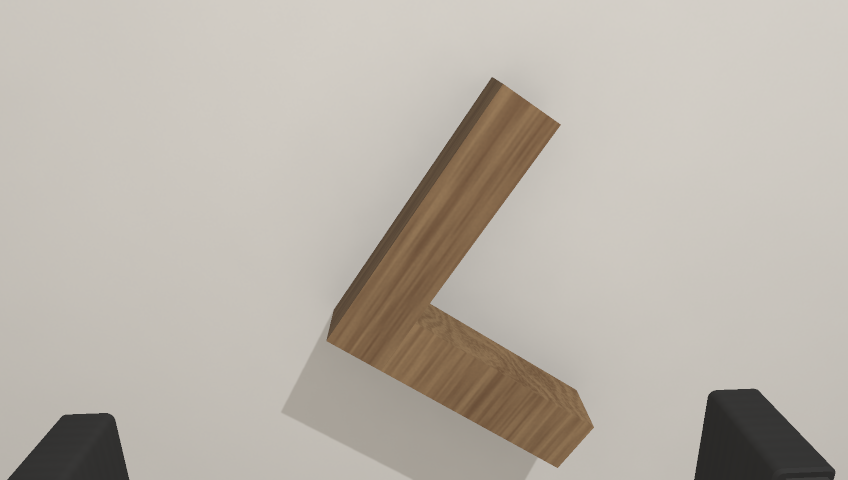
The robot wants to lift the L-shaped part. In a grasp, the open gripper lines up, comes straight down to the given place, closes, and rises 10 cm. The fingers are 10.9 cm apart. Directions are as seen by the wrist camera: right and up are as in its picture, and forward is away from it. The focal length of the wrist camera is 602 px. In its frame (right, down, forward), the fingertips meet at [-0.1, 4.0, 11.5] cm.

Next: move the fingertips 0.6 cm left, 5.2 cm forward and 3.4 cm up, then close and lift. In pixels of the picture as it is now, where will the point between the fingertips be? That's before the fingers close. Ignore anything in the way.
[395, 263]

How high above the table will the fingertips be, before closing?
0.7 cm

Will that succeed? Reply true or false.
true

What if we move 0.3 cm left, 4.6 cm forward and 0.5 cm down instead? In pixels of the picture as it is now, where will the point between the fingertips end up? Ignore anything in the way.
[407, 411]

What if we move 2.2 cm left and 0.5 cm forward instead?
[307, 443]
